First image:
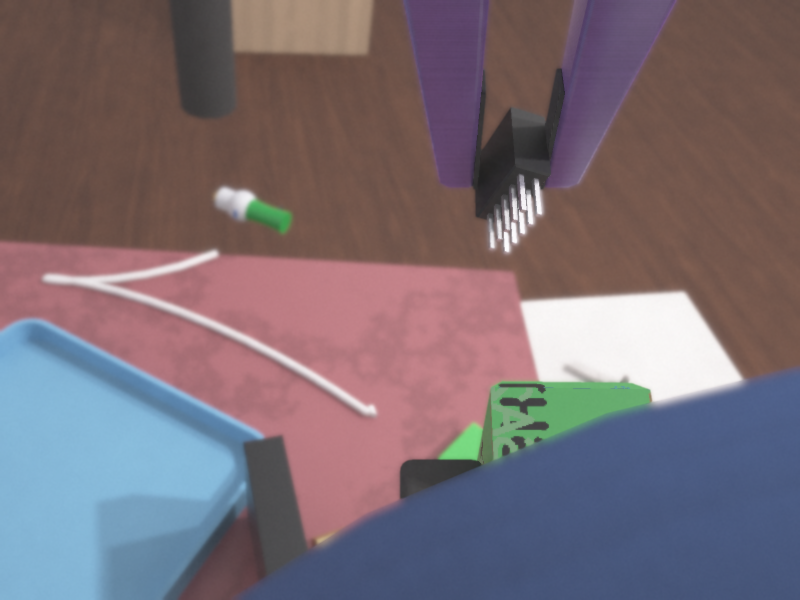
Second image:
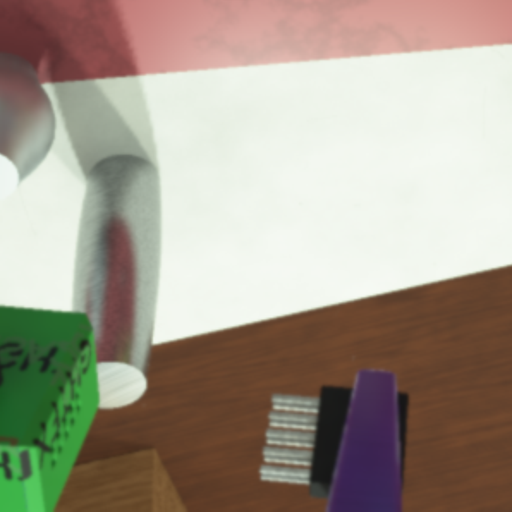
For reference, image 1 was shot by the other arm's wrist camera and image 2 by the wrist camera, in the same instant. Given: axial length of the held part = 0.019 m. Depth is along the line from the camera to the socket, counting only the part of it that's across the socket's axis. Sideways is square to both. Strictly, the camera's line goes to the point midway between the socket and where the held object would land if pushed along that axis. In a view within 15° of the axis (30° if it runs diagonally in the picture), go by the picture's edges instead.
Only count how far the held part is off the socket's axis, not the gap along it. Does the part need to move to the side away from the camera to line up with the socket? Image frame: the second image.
Yes
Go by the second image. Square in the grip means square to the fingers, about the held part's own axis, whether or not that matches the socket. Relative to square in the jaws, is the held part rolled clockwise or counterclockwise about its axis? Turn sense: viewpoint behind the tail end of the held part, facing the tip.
counterclockwise
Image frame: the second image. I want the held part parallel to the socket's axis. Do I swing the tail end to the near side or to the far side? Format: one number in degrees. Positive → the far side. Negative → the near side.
0.0
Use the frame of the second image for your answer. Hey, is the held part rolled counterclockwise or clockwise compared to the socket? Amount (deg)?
counterclockwise, 22.0°
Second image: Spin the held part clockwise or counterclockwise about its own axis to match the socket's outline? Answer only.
clockwise
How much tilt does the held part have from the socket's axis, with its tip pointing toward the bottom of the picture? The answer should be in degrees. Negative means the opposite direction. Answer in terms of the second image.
0.0
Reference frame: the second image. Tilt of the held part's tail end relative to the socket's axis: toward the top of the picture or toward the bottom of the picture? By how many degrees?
0.0°
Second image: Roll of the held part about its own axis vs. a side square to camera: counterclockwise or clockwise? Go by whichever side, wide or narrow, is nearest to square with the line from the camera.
clockwise
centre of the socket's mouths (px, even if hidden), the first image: (546, 412)
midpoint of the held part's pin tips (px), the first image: (514, 232)
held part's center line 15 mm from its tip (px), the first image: (508, 159)
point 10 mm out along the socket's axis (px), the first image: (540, 345)
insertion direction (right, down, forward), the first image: [-0.03, 0.85, -0.52]
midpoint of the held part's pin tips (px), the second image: (267, 435)
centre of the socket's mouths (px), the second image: (66, 427)
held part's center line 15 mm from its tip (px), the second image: (373, 445)
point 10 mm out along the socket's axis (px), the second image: (135, 433)
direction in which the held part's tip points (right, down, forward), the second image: [-1.00, -0.09, 0.01]
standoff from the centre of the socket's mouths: 29.0 mm
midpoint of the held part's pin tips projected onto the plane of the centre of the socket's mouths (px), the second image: (63, 417)
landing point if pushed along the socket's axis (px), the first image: (526, 410)
